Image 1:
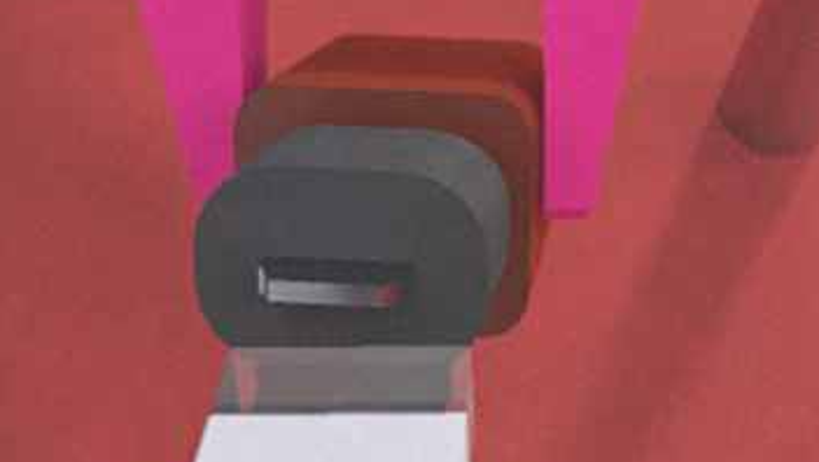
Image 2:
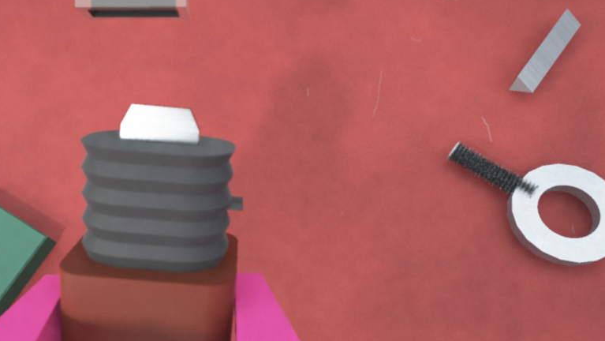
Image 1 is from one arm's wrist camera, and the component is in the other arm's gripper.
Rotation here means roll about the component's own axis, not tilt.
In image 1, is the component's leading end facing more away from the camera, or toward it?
toward

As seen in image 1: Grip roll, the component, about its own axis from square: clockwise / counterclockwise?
clockwise

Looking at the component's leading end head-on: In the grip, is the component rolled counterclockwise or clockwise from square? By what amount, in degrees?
2 degrees clockwise

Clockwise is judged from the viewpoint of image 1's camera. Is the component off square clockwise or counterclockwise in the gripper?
clockwise
